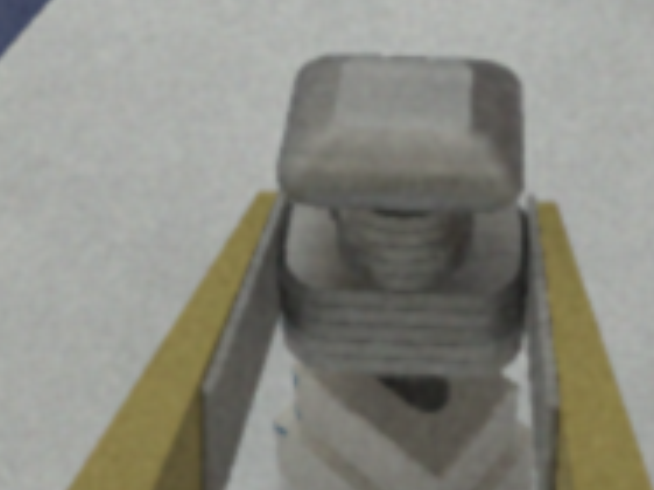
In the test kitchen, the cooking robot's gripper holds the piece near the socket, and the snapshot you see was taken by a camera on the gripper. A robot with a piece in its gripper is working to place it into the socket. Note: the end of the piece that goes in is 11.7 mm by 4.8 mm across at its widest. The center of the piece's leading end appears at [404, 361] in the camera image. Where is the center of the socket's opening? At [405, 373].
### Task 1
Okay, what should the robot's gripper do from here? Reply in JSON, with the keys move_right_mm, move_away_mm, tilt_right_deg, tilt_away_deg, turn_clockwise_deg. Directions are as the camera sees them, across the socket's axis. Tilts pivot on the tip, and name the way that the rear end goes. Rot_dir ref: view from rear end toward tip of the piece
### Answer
{"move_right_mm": 0.0, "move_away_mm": 0.0, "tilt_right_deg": 0, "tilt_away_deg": 0, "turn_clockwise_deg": 37}
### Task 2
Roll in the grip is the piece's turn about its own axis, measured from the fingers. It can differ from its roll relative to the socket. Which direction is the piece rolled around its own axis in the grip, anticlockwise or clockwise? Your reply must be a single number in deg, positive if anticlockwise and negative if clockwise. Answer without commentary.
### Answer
0
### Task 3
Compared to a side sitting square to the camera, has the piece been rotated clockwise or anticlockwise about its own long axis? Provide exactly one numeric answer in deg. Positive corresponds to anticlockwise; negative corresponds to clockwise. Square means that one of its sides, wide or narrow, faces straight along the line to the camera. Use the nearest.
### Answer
-4
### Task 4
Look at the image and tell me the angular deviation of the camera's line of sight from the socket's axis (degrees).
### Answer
33 deg
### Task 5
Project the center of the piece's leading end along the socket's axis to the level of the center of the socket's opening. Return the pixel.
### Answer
[404, 373]
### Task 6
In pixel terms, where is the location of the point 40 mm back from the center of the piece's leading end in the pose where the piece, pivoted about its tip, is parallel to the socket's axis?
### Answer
[404, 110]
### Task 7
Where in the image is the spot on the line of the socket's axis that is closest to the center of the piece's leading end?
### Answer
[405, 360]
